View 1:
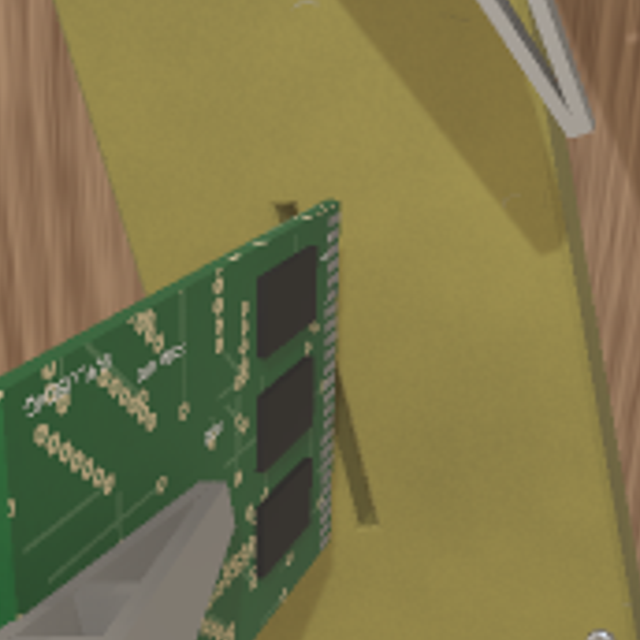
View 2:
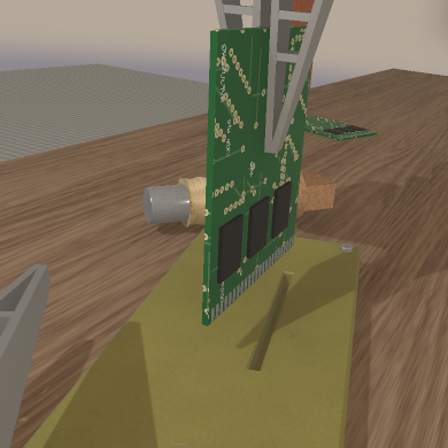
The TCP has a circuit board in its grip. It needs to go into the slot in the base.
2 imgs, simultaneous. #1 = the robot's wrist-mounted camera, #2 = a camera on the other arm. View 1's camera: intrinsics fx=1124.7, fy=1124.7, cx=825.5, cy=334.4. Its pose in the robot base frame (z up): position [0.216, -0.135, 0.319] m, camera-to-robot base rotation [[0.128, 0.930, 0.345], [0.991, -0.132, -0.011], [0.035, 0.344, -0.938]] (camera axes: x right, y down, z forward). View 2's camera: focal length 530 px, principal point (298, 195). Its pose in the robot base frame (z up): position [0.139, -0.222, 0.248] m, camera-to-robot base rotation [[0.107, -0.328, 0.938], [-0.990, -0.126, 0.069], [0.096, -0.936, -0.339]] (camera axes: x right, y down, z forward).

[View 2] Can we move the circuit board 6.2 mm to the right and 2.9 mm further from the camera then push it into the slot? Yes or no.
No. Turn the circuit board 15 deg anticlockwise, as seen from its back end. Then make that move, and slide it straight in.
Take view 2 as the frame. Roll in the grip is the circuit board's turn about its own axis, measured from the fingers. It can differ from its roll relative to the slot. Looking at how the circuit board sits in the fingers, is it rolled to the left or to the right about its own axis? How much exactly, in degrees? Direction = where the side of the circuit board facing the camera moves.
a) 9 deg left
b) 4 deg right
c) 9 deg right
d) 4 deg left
a
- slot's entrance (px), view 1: (327, 375)
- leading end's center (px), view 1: (329, 378)
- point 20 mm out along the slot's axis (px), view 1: (268, 434)
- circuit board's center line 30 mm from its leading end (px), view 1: (223, 477)
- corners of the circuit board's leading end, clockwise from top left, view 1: (328, 202), (341, 204), (330, 537), (318, 535)
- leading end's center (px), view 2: (254, 279)
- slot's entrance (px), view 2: (274, 313)
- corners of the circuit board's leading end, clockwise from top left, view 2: (203, 323), (288, 245), (292, 246), (208, 325)
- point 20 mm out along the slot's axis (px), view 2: (279, 249)
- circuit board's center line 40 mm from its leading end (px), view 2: (264, 136)
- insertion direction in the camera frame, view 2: [-0.10, 0.94, 0.34]
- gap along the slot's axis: 11.9 mm
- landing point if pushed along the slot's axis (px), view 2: (251, 317)
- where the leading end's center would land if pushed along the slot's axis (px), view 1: (360, 346)
